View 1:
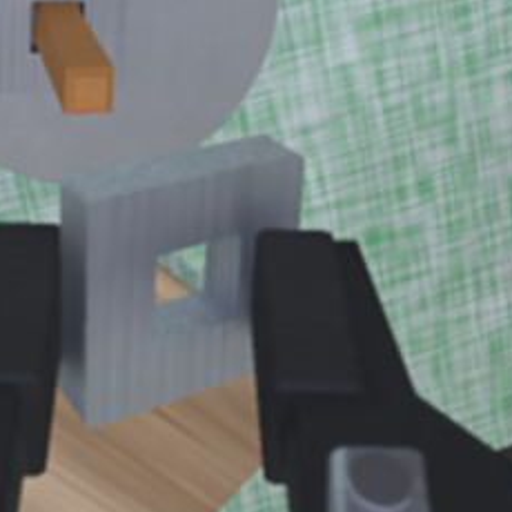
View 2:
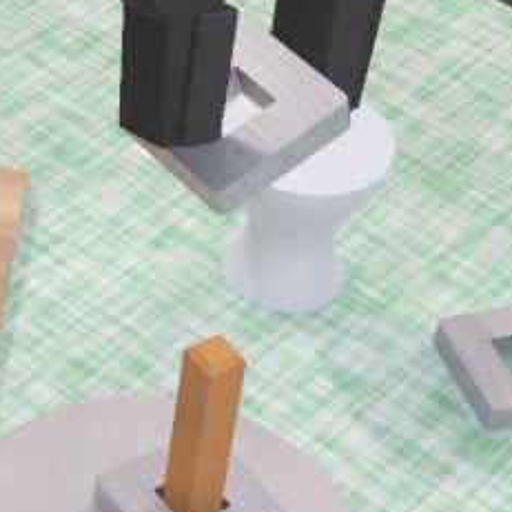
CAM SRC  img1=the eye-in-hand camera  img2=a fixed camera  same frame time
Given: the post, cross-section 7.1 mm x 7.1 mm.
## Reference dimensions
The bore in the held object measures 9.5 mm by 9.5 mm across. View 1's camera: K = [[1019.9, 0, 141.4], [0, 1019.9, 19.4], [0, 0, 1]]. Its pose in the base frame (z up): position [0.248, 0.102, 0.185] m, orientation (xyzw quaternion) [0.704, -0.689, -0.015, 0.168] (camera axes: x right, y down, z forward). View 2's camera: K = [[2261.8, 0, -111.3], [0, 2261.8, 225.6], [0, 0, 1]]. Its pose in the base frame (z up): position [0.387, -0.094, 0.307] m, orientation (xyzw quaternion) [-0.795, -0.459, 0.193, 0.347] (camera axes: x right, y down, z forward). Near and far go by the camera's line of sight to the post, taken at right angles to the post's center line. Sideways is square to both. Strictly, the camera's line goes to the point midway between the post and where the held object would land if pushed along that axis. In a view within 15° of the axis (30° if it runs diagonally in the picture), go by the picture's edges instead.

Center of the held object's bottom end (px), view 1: x=166, y=260
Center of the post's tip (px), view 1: x=90, y=93
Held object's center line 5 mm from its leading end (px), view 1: x=192, y=283
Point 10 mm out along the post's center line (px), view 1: x=102, y=118
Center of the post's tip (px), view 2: x=215, y=350
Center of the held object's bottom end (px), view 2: x=236, y=127
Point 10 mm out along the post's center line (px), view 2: x=223, y=305
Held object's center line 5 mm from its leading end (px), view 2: x=231, y=105
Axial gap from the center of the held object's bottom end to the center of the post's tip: 44.6 mm
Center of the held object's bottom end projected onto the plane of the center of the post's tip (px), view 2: x=203, y=340
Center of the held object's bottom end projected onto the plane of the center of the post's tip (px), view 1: x=93, y=111
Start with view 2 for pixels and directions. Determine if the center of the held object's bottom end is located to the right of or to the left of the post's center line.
Left
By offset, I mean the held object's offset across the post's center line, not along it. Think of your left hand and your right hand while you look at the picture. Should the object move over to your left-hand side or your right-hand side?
It should move over to the right-hand side.
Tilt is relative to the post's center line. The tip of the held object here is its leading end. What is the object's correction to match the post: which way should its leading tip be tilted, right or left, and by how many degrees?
Left, 14 degrees
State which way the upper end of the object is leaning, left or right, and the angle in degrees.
Left, 14 degrees
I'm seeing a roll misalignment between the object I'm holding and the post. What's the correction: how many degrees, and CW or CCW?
2° CW
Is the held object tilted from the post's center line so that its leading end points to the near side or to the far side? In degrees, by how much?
Far side, 11°
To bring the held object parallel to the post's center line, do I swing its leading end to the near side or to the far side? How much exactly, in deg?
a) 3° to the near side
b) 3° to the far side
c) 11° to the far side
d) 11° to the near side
d
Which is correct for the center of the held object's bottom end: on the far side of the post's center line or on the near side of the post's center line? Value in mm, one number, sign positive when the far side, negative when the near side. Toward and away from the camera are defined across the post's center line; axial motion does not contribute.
1.6
